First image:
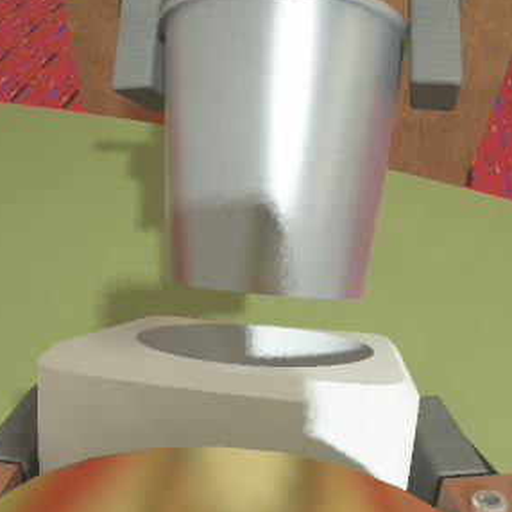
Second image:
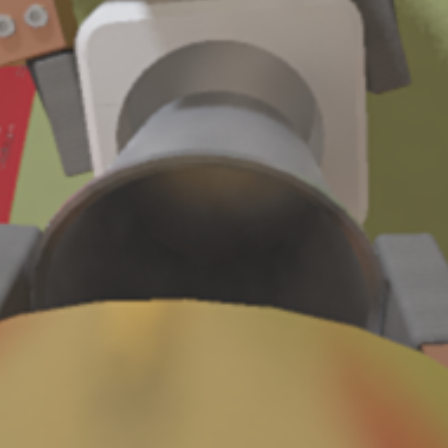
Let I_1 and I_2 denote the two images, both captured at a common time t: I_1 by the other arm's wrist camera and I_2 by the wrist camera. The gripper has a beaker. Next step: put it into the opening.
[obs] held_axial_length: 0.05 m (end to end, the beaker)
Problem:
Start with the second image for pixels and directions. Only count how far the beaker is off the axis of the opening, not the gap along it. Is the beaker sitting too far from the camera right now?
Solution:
Yes
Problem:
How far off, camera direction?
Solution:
5 mm too far from the camera.
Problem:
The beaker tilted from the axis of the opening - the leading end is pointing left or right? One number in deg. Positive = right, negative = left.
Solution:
1.3
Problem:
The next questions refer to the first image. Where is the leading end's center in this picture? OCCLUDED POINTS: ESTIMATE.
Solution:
[264, 286]
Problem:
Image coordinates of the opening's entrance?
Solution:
[255, 341]
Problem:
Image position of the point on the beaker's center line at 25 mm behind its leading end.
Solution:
[275, 155]
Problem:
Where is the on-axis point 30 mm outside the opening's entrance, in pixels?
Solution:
[265, 176]
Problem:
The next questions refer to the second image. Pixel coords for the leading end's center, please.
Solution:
[219, 181]
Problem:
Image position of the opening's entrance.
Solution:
[220, 142]
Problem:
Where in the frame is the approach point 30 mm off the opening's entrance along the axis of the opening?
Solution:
[217, 203]
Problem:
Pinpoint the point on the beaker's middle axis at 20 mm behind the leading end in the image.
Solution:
[214, 227]
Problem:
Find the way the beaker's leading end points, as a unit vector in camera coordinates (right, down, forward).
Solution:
[0.07, -0.28, 0.96]
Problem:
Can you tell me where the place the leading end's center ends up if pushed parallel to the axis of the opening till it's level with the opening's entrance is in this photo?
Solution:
[220, 163]
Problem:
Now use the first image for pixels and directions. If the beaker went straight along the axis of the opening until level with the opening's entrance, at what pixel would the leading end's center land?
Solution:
[261, 338]
